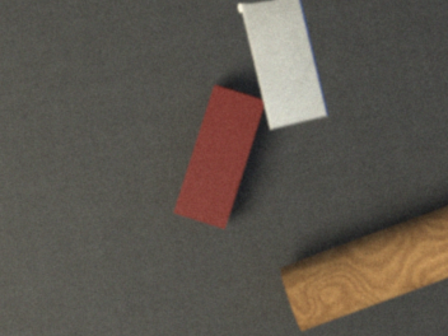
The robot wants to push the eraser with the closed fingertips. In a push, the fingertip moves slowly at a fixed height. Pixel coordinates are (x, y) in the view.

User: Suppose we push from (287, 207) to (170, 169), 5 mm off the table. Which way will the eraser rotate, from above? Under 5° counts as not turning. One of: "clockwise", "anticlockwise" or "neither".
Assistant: clockwise
